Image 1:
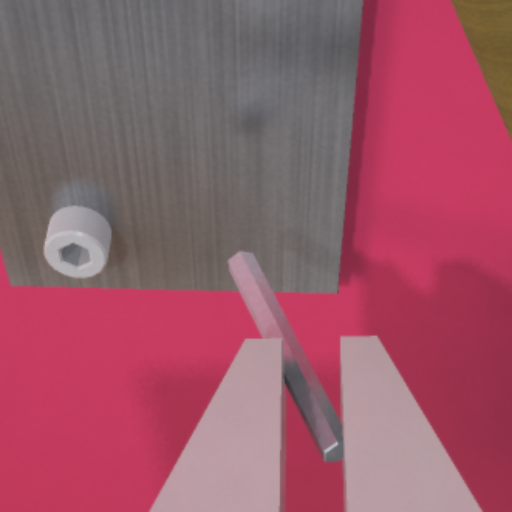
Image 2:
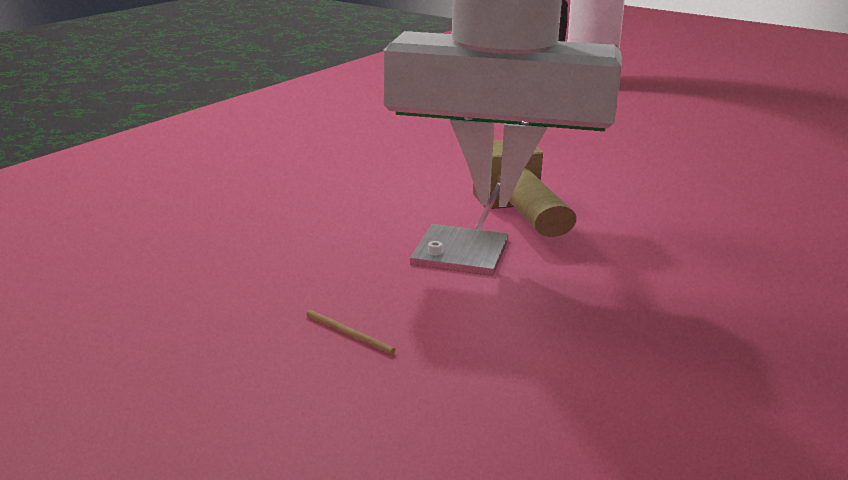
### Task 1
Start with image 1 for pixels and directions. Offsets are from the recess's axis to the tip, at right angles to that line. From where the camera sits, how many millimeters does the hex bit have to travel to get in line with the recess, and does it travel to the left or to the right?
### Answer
23.9 mm, to the left
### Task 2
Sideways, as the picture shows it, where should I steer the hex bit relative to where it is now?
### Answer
Further left
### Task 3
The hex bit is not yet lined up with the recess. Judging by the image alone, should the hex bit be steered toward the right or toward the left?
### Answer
Toward the left
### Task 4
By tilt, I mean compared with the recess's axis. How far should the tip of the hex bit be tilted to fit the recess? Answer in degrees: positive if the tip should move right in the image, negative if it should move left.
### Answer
+21°
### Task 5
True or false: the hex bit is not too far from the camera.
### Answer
True
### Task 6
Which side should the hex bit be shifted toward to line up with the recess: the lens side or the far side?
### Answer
the far side
